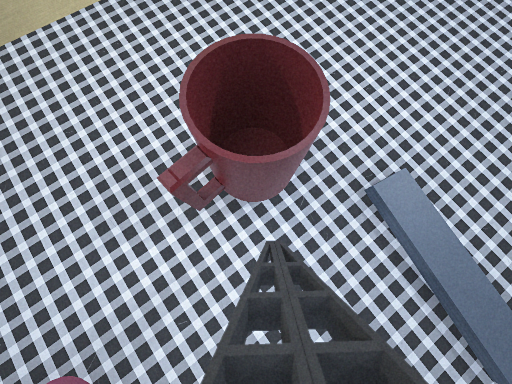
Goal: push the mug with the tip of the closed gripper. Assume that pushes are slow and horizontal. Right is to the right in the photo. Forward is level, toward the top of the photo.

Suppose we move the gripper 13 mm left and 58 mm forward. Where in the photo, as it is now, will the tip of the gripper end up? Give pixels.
(252, 150)

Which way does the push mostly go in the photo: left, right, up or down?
up

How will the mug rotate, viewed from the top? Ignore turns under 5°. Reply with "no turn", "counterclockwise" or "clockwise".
no turn

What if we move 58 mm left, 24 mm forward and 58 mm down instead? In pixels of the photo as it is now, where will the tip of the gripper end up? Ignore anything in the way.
(200, 215)

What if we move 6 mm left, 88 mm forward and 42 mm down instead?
(259, 141)
